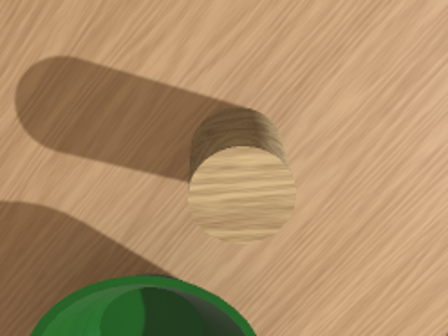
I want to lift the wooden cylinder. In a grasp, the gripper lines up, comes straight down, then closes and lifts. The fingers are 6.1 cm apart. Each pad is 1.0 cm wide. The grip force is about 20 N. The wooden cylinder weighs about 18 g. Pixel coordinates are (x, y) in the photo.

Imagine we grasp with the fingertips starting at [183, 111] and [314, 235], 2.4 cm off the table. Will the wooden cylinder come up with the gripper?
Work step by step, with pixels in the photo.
Way in: clear.
The fingers overlap it by 1.2 cm from their tips.
Width at the pads: 3.2 cm
Once gripped, the pads press on it head-on.
Weight: about 18 g
Center of mass: [239, 171], 0.4 cm horizontally from the middle of where it's gripped
The pads can hold that.
Answer: Yes
